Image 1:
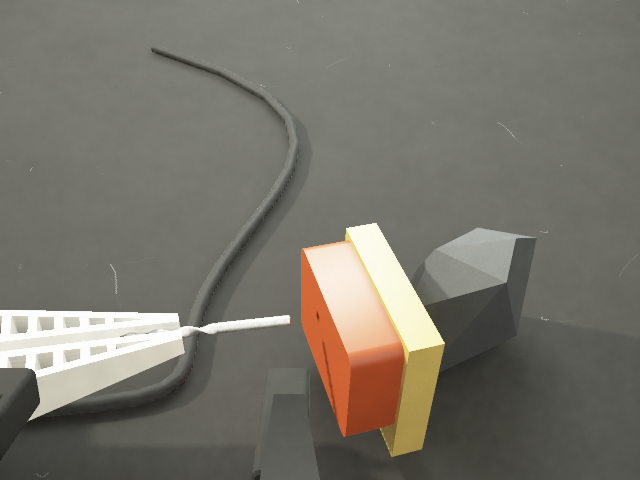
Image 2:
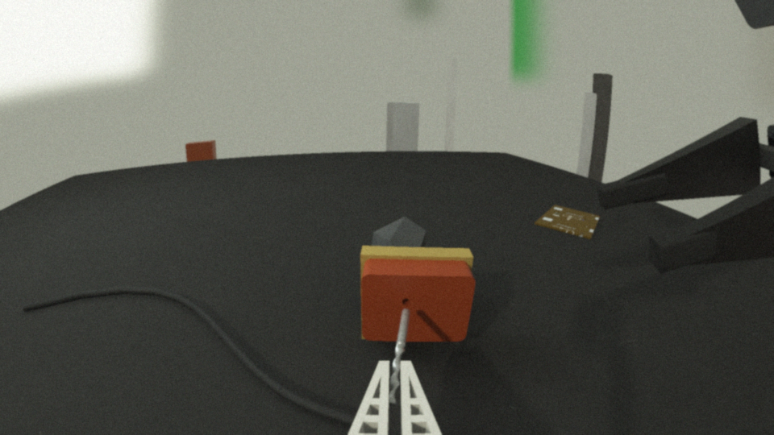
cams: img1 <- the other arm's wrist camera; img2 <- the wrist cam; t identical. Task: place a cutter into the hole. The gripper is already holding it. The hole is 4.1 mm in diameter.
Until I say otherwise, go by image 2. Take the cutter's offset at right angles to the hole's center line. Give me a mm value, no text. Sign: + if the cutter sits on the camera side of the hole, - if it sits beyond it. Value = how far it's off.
1
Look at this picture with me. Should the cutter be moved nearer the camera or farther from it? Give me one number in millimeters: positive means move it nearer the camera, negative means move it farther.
-1 mm
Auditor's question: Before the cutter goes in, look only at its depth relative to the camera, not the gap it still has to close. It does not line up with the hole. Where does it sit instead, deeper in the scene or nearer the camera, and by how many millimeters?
Nearer the camera, 1 mm
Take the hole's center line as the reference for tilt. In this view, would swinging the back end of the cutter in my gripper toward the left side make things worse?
Yes
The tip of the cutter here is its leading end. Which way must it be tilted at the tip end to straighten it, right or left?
left
